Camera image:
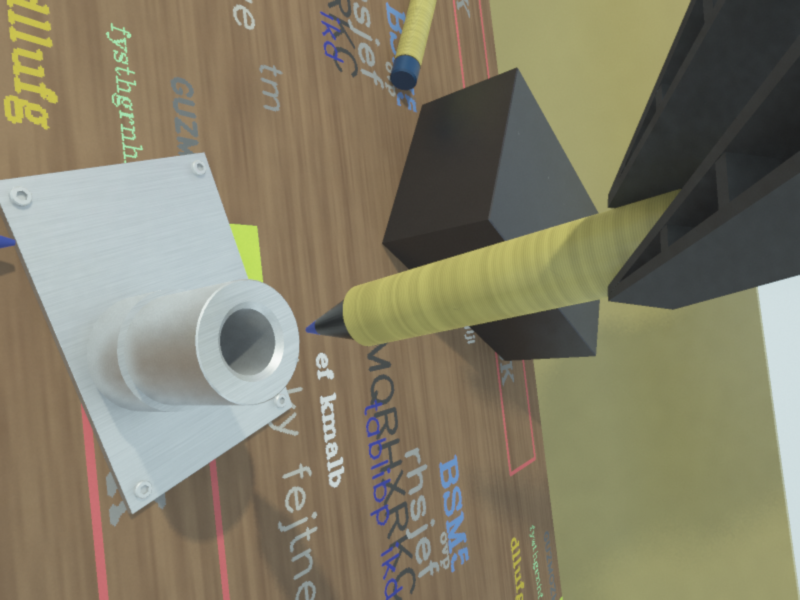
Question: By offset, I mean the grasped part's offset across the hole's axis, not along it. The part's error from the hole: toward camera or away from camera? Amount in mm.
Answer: Away from camera, 12 mm.

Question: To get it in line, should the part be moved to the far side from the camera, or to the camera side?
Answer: To the camera side, 12 mm.

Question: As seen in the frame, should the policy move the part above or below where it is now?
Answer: Below

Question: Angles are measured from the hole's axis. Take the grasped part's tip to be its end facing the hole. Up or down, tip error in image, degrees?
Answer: Down 5°
